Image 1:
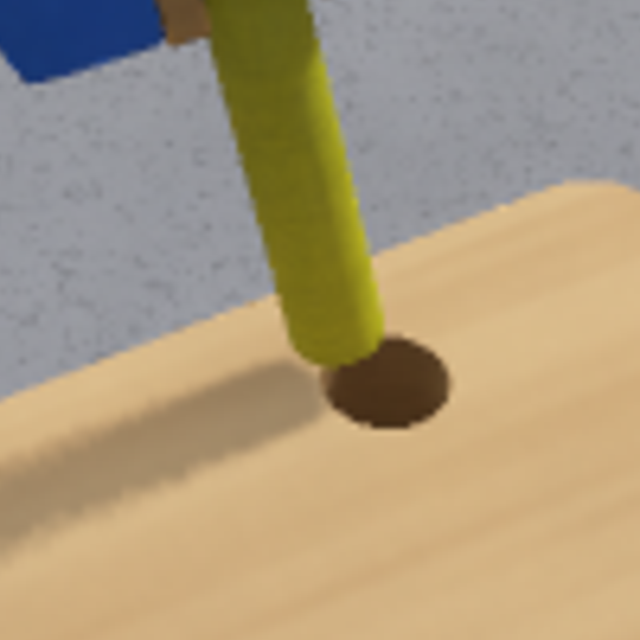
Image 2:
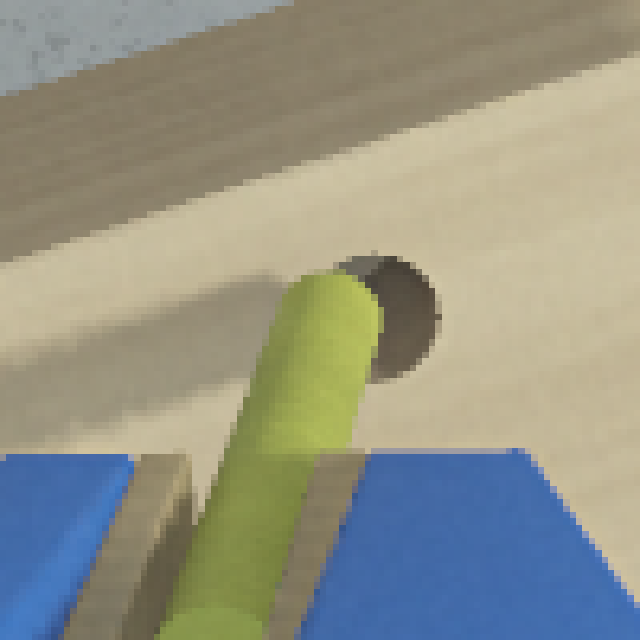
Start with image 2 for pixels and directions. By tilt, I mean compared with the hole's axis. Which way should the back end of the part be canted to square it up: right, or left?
It should be canted right.
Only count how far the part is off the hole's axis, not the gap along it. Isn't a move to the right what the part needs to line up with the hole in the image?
Yes
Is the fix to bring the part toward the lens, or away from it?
Away from the lens, 2.2 mm.
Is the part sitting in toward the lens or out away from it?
in
